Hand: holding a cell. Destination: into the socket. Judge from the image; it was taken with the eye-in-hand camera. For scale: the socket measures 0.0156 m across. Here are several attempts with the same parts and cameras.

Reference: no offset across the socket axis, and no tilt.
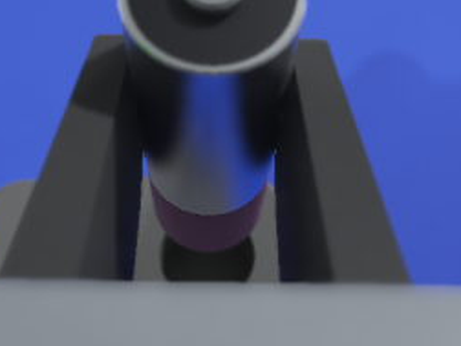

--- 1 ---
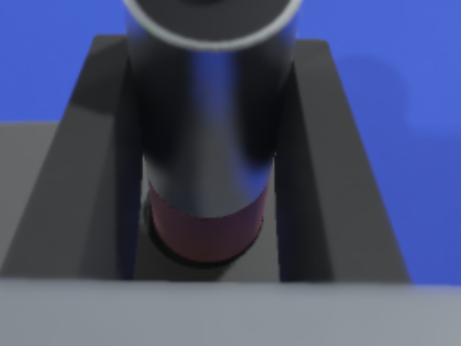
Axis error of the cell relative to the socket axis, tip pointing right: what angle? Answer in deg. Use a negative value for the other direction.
0
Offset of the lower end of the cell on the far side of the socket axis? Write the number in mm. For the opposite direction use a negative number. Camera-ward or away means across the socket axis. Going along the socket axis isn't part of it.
+0.1
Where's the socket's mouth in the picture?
x=203, y=210

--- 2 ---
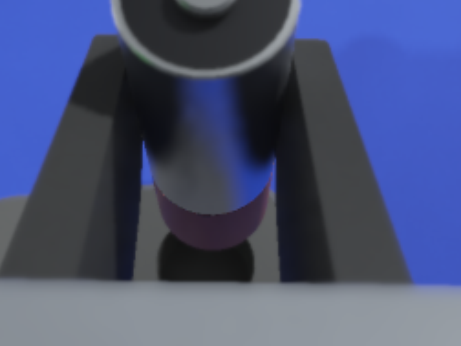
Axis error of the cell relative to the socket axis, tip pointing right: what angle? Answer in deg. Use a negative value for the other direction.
+1
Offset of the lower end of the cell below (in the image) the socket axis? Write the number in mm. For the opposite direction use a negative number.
-2.9
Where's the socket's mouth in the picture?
x=205, y=263

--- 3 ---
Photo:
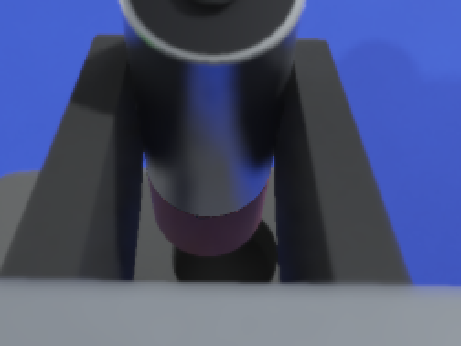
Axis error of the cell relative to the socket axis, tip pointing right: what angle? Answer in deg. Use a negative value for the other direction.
0
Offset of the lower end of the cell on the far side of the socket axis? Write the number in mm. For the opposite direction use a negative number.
+2.6
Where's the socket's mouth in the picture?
x=224, y=254

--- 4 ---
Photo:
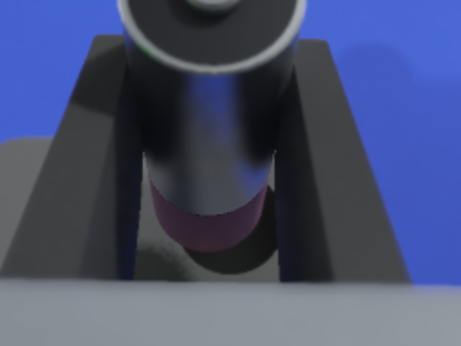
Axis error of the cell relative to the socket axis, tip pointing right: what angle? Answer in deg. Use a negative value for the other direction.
0
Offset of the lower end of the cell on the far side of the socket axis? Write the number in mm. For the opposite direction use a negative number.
-0.5
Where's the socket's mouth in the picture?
x=230, y=220

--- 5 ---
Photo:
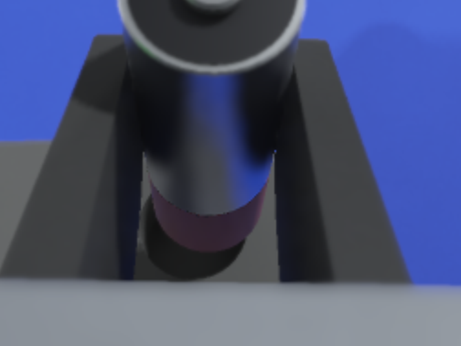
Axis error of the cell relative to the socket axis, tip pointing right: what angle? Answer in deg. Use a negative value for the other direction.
-2
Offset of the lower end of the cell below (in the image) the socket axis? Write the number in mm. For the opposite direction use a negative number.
-0.7
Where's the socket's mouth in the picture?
x=193, y=225

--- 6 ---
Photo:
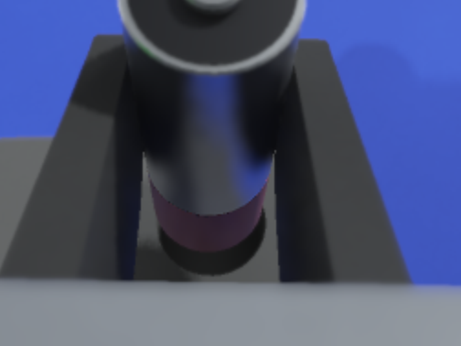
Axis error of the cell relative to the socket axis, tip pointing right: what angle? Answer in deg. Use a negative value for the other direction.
0
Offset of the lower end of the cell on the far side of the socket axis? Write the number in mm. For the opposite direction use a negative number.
-0.1
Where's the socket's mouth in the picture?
x=211, y=221

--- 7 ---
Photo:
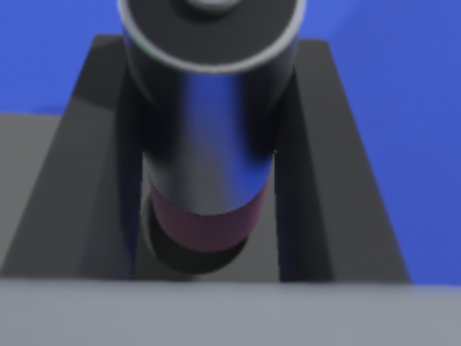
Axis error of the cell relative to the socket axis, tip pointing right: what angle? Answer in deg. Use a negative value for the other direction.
-1
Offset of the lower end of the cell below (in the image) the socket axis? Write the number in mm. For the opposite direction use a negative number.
-1.2
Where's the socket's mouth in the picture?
x=196, y=219
